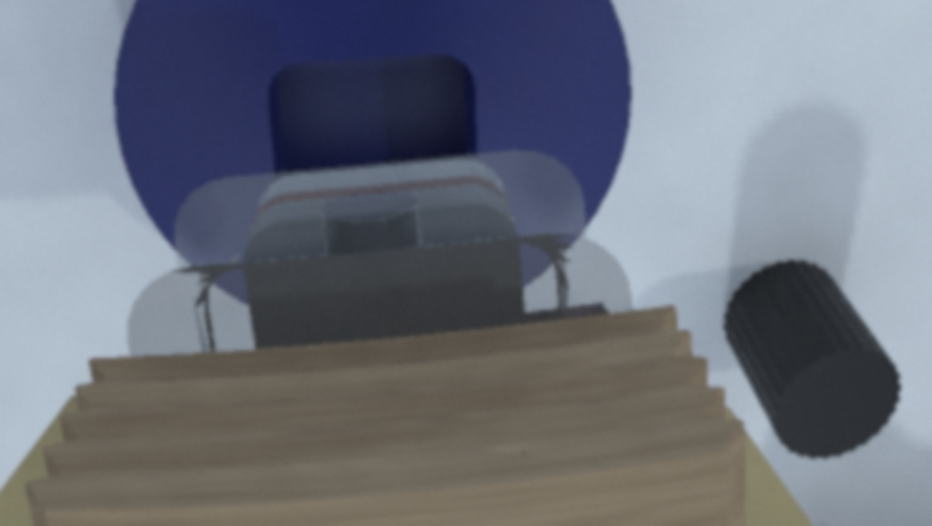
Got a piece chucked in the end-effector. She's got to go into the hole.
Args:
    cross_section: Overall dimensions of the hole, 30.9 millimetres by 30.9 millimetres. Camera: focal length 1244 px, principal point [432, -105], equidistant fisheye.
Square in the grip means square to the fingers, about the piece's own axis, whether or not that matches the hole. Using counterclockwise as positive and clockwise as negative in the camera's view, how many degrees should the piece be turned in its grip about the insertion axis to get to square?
-6.7°
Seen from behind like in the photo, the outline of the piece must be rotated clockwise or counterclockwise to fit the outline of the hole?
clockwise
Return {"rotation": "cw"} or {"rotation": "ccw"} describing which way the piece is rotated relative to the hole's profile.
{"rotation": "ccw"}
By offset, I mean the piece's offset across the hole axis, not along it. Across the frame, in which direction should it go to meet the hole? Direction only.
left
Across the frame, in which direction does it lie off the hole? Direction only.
right
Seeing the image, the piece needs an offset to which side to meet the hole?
The left
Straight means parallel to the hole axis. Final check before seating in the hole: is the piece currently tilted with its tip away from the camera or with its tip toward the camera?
It is tilted with its tip 9.1° away from the camera.
